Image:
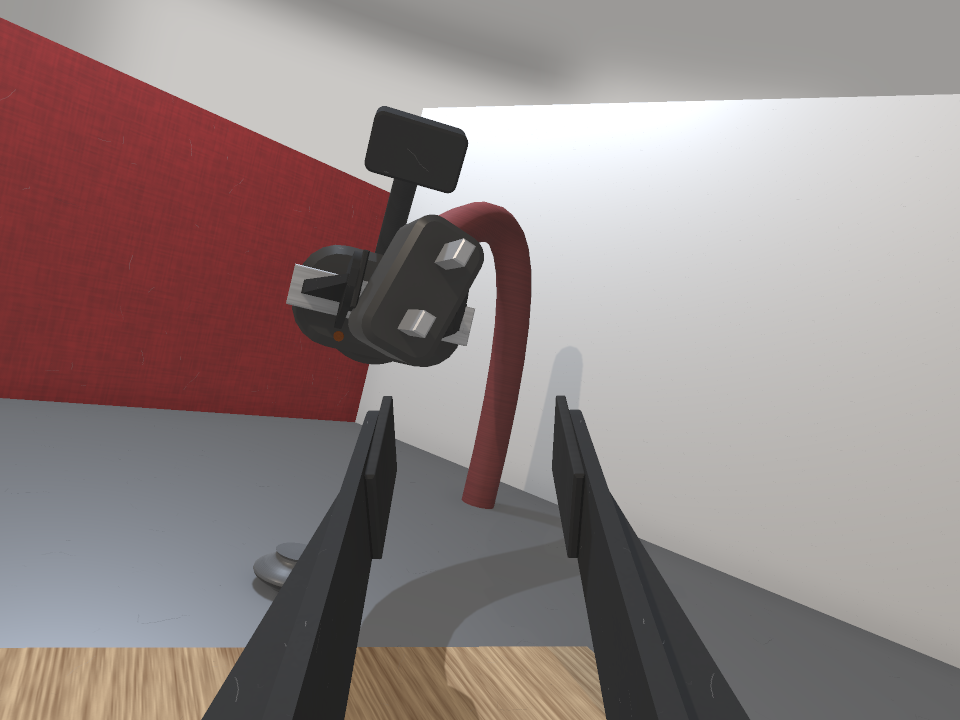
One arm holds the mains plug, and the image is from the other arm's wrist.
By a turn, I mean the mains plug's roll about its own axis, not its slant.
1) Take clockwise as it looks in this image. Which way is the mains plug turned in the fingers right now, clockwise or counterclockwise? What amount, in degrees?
Clockwise, 17°

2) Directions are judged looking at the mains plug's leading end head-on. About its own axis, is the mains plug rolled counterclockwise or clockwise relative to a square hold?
Clockwise
